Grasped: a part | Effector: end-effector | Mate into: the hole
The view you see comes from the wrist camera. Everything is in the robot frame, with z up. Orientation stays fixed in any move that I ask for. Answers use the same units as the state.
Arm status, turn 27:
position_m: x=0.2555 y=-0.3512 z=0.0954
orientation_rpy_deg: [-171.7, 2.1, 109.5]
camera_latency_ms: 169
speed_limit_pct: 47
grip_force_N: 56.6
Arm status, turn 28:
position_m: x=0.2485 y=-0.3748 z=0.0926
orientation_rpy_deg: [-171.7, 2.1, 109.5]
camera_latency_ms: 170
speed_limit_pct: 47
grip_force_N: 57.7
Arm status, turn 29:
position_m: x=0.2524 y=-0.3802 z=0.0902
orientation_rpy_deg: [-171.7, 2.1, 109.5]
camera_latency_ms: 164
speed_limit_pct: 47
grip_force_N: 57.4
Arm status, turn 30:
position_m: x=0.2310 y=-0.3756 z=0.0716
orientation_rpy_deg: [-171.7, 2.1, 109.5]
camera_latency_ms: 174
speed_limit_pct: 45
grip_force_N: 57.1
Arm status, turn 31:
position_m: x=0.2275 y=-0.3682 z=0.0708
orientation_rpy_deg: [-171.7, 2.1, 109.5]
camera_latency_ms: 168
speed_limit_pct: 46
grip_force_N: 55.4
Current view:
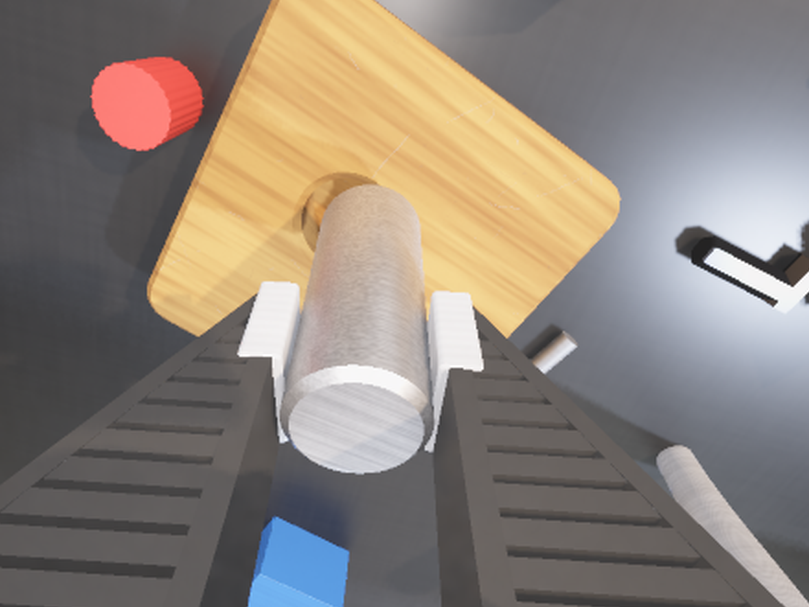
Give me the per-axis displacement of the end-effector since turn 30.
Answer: x=-0.0035 y=0.0074 z=-0.0008
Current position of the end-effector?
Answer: x=0.2275 y=-0.3682 z=0.0708
